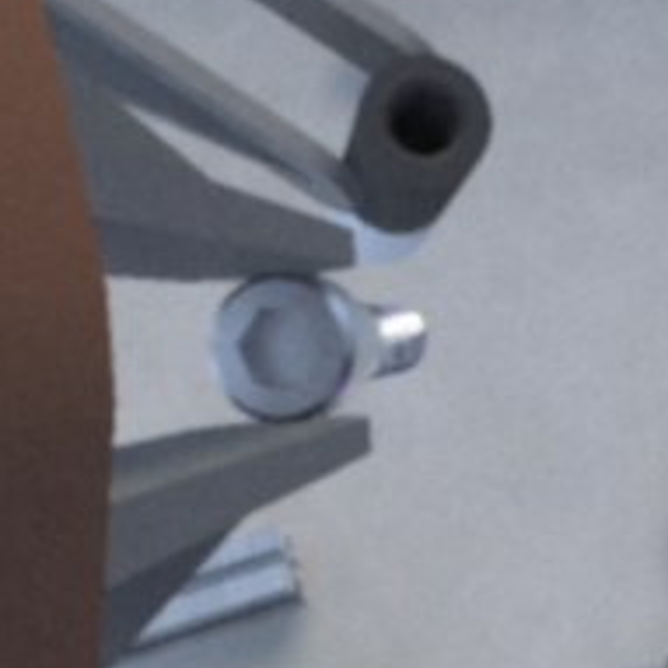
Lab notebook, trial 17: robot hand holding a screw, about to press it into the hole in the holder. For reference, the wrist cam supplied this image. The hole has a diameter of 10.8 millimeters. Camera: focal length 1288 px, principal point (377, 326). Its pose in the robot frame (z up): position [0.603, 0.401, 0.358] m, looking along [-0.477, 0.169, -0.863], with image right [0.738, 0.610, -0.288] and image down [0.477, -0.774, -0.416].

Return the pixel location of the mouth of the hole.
(425, 120)

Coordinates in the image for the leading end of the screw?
(393, 339)

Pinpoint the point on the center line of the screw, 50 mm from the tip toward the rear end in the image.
(296, 346)

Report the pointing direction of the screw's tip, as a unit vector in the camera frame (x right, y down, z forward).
[0.21, 0.00, 0.98]

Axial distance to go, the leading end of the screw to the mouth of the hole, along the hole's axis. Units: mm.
3.9 mm

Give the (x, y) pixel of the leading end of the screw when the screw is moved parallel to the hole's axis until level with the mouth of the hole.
(390, 343)

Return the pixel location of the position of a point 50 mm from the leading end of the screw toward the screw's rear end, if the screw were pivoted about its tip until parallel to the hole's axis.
(450, 281)

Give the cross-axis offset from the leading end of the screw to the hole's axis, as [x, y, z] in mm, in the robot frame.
[-14.3, 29.8, 7.9]

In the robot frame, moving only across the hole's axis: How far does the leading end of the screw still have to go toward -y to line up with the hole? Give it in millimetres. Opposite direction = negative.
-29.8

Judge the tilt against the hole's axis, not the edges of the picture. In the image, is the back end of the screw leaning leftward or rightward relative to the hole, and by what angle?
Leftward, 18°

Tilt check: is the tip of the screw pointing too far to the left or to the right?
right

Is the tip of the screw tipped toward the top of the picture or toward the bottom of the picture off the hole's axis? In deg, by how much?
Up, 8°

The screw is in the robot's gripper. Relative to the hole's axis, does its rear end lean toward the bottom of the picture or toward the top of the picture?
Down

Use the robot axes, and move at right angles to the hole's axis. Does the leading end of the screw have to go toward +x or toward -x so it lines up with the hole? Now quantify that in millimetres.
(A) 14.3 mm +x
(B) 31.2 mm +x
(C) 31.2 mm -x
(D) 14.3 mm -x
D

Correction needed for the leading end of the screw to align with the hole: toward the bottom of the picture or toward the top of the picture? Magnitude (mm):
Up, 33.6 mm

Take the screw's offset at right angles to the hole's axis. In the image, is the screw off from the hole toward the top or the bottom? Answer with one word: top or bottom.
bottom

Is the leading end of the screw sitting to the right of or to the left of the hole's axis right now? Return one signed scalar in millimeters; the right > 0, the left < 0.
-5.3

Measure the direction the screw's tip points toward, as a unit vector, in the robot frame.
[-0.31, 0.30, -0.90]

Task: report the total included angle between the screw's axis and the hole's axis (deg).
20°
